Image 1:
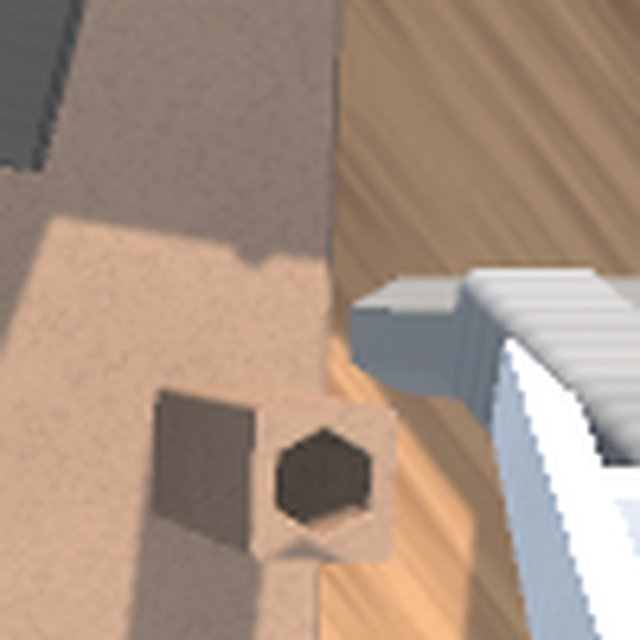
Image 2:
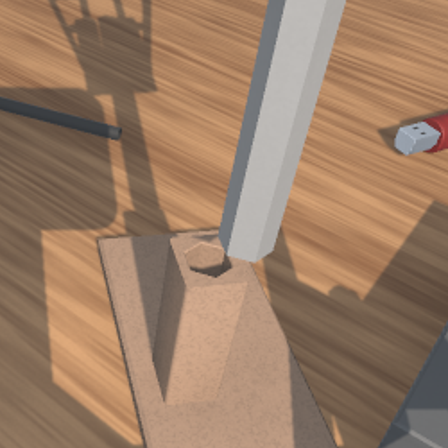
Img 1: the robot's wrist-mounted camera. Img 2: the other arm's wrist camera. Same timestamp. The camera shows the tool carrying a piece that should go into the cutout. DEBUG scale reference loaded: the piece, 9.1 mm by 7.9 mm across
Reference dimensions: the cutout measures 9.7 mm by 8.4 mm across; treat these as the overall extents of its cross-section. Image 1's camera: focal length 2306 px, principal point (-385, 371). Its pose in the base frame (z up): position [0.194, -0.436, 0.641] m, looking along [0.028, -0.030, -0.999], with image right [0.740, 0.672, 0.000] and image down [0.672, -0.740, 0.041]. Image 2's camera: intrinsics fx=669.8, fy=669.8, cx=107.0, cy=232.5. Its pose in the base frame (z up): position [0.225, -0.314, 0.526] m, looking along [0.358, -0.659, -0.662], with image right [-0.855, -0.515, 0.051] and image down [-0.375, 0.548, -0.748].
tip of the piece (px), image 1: (397, 335)
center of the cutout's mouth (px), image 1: (324, 483)
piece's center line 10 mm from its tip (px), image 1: (441, 338)
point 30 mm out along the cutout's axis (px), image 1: (445, 518)
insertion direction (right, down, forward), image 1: [0.00, -0.04, 1.00]
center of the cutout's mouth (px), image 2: (208, 259)
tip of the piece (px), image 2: (245, 243)
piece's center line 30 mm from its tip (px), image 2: (286, 78)
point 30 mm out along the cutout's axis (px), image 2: (235, 128)
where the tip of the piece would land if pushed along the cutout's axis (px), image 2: (227, 311)
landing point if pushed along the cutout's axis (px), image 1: (333, 330)
